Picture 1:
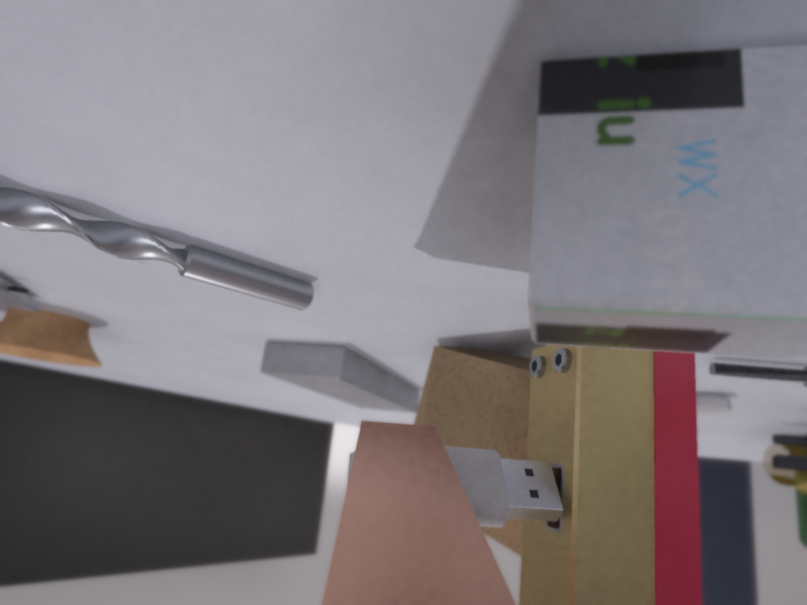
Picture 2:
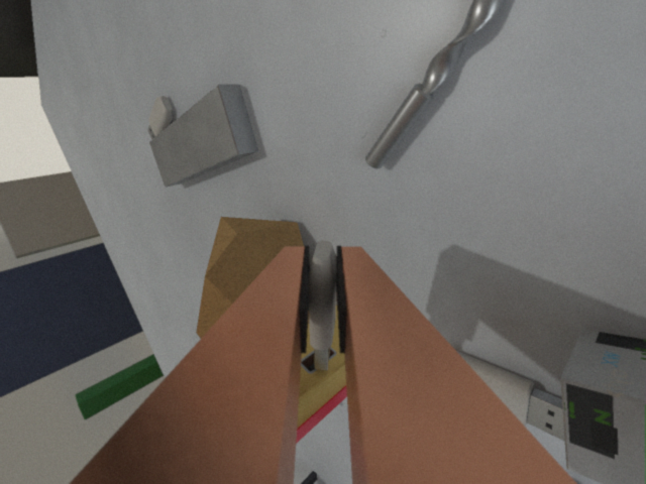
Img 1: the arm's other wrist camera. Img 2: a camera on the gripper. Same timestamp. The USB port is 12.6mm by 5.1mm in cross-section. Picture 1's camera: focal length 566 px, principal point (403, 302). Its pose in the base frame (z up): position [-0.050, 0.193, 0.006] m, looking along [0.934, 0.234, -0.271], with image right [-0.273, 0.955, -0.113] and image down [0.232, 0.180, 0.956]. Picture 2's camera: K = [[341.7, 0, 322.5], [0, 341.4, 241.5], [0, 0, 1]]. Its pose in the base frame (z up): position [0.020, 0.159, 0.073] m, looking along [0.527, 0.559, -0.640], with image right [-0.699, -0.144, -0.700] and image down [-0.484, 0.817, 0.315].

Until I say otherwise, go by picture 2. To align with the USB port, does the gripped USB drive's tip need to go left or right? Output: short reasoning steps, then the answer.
Leading end at (323, 356), USB port at (318, 357)
Gap along the axis ≈ 0.8 mm
Pushed straight in, it lands at (322, 357)
Its miss has a component of 4.5 px right
Scale that way ≈ 2.8 px/mm
Offset = 4.5 / 2.8 = 1.6 mm
Answer: left

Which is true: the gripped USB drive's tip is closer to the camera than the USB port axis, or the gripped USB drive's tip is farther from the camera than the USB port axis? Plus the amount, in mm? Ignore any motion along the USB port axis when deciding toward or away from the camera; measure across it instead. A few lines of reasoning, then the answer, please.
Picture 2: leading end at (323, 356), USB port at (318, 357)
Picture 1: leading end at (554, 491), USB port at (554, 497)
Let g be the gap along the axis, d the offset away from picture 2's camera, and s the offset to the right in picture 2
s ≈ 1.6 mm
In picture 2 it looks 0.8 mm out along the axis: 0.61 g + 0.79 d - 0.01 s = 0.8
In picture 1 it looks 0.1 mm out along the axis: 0.86 g + 0.28 d - 0.42 s = 0.1
Solving: g = 0.7 mm, d = 0.5 mm
Answer: farther, 0.5 mm

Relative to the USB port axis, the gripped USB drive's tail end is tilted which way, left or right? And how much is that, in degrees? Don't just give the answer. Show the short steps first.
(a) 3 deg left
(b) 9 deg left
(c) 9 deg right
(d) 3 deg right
Leading end at (323, 356)
30 mm back along its center line: (323, 289)
If it were straight, that would be at (337, 295)
The difference has a component of 15.0 px left
At about 3.22 px/mm, that's 15.0 / 3.22 = 4.7 mm
Its tail end leans asin(4.7 / 30) = 9° that way, so its leading end points right
Answer: b

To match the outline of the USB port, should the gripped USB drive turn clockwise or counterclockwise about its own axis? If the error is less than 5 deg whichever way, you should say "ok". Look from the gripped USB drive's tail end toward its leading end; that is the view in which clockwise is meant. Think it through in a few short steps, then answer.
Across its leading end, its midline runs from (316, 355) to (329, 357)
Matched to the USB port, that would run from (318, 353) to (327, 360)
So it's rolled about 38° counterclockwise
Answer: clockwise

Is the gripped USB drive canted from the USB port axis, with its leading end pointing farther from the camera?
no

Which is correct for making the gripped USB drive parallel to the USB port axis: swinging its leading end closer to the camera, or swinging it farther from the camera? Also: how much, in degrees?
farther, 3 deg

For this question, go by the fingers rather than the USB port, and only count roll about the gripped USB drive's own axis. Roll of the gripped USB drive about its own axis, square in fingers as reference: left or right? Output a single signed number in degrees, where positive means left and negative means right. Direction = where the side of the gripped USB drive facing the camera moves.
7
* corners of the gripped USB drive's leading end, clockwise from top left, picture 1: (551, 461), (564, 510), (557, 522), (545, 473)
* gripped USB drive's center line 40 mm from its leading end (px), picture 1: (369, 478)
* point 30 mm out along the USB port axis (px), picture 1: (423, 482)
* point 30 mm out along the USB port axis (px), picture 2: (331, 296)
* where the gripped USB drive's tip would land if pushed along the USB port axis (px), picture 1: (557, 491)

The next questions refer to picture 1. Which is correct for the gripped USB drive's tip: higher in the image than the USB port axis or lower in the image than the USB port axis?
higher

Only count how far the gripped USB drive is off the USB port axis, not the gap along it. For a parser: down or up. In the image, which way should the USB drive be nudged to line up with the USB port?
down
